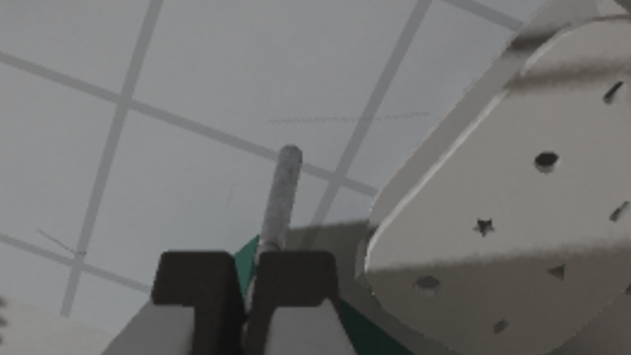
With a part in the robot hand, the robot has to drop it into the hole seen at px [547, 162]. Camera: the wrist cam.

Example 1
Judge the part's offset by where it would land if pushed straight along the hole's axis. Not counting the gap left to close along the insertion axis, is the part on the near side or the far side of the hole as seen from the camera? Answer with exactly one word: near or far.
near
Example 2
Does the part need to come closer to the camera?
No.
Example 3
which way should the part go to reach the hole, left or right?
right
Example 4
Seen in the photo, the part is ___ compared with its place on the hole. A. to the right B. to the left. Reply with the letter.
B
